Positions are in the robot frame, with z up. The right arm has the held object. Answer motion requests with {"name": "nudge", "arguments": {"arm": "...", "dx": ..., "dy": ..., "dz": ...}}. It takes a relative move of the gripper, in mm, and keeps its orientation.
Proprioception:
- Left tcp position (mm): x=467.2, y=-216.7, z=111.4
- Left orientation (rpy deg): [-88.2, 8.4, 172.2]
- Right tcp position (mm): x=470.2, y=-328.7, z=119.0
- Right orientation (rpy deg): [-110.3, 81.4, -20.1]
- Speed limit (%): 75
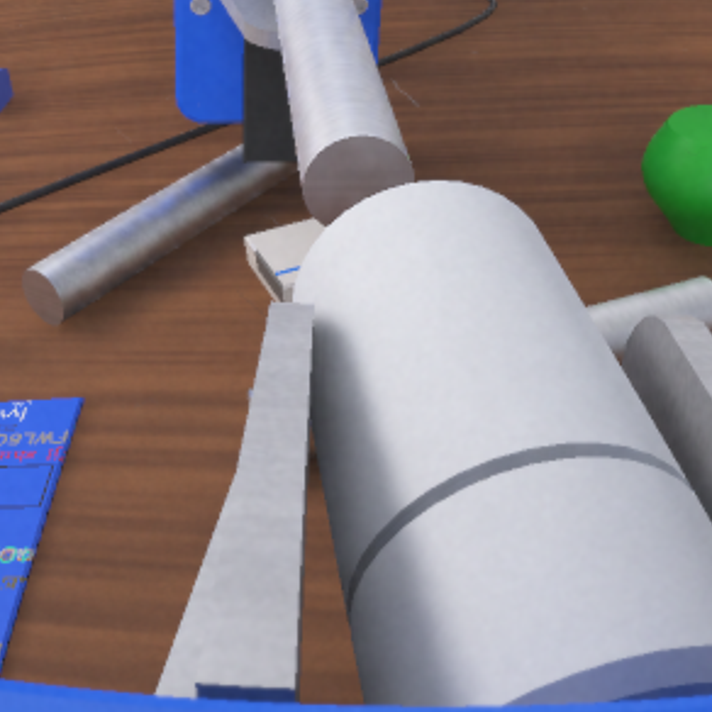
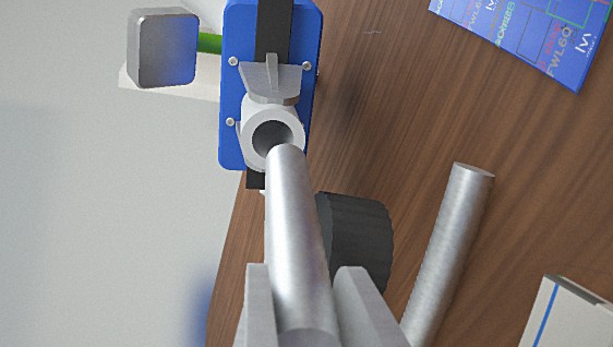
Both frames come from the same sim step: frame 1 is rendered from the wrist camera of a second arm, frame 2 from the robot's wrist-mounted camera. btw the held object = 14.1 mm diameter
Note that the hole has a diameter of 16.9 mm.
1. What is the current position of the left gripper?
x=467.2, y=-216.7, z=111.4

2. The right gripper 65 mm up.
{"name": "nudge", "arguments": {"arm": "right", "dx": 0.0, "dy": 0.0, "dz": 65.0}}
